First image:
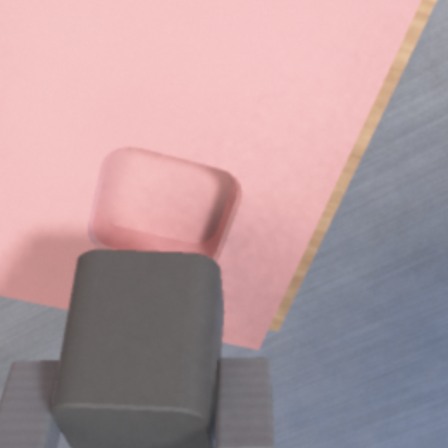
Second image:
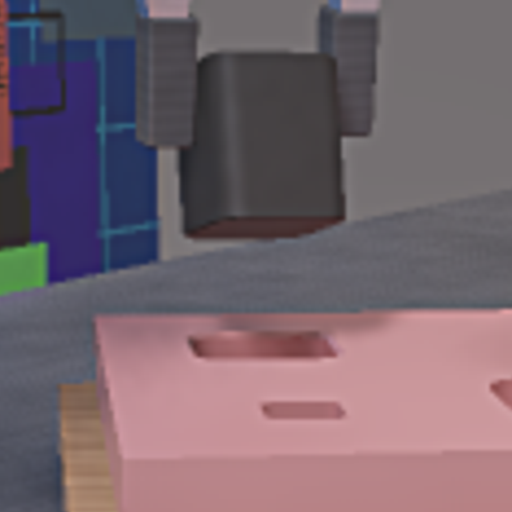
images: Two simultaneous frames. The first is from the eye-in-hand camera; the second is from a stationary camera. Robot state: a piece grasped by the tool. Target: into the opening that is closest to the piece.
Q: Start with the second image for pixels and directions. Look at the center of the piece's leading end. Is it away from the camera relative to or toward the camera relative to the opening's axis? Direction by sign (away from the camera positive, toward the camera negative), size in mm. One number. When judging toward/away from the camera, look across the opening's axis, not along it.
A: 0.1
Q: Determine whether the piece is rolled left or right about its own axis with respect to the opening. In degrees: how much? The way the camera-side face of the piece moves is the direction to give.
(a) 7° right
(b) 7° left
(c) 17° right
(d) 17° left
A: c
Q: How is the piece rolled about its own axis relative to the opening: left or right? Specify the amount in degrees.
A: 17° right
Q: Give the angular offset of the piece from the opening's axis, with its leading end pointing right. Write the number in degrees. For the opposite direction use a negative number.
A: 4
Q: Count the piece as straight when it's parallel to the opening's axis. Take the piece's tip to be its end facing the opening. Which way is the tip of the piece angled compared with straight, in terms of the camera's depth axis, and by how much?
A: Toward the camera, 16°
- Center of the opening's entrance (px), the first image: [163, 213]
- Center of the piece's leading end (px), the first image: [154, 286]
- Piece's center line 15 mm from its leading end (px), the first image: [144, 363]
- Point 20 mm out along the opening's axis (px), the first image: [154, 284]
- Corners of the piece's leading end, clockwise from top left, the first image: [75, 248], [217, 253], [223, 320], [99, 315]
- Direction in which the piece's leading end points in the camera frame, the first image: [0.05, -0.87, 0.48]
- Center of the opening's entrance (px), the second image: [264, 345]
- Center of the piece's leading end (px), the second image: [263, 229]
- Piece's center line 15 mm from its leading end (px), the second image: [258, 143]
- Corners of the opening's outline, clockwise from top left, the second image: [188, 333], [323, 331], [343, 357], [200, 360]
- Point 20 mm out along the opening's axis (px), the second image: [264, 231]
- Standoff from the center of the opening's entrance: 20.4 mm
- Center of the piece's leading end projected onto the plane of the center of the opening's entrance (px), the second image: [264, 344]
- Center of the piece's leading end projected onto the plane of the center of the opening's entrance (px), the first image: [163, 213]
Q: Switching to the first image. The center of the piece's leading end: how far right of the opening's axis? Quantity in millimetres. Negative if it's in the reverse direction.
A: 0.0
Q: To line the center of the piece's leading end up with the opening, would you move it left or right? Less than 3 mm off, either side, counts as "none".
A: none
